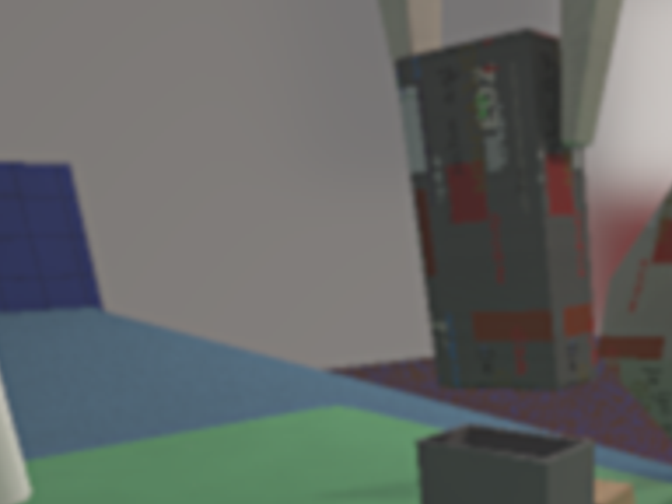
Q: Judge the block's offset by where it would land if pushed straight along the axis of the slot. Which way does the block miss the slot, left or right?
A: right

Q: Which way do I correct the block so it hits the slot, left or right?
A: left

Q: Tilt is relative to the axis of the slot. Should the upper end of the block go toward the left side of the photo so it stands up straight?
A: No
